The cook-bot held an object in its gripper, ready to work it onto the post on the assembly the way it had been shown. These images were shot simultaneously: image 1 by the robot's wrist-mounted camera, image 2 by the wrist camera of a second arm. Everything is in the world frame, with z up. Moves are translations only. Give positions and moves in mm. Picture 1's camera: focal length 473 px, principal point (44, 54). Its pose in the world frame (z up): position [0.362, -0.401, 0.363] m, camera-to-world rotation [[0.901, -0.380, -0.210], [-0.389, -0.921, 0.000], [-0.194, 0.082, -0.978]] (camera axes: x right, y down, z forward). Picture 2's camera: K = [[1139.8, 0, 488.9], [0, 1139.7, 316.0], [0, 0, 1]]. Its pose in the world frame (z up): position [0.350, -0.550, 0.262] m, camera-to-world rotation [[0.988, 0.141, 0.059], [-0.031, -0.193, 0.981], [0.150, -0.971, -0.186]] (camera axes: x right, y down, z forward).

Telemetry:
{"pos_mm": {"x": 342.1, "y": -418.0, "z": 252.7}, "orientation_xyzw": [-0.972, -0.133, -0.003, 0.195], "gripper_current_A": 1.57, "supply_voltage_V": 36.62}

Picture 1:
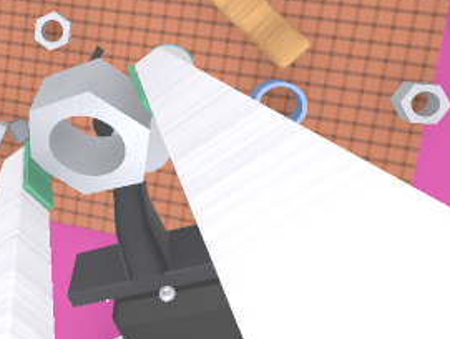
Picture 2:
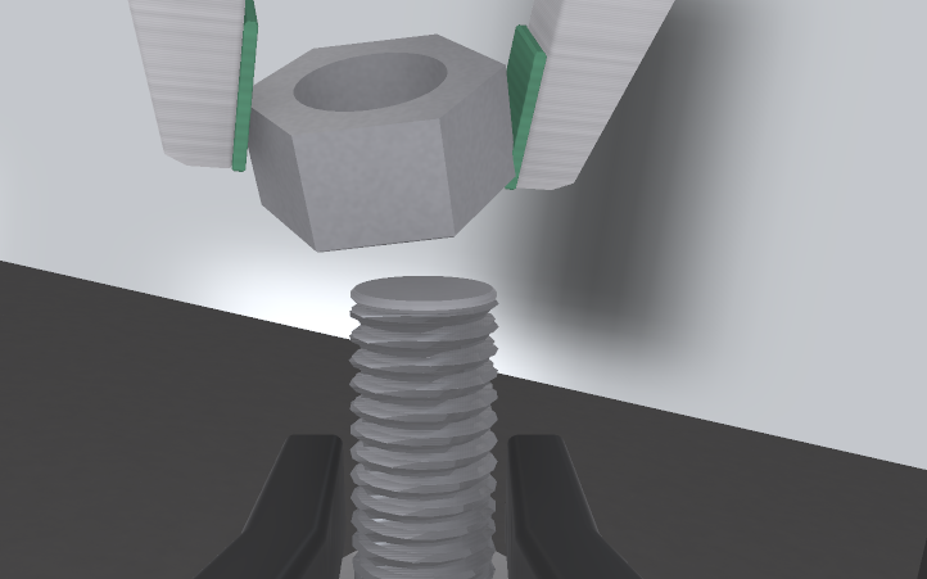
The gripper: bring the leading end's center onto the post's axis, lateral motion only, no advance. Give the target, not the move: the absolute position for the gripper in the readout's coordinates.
{"x": 346.4, "y": -431.8, "z": 253.1}
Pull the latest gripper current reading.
1.57 A
